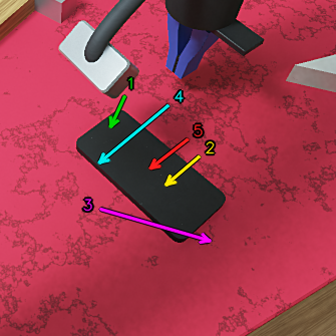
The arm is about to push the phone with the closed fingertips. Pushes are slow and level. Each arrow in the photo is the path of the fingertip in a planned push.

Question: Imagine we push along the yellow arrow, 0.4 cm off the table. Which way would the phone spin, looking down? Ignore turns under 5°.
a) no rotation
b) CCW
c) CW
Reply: c
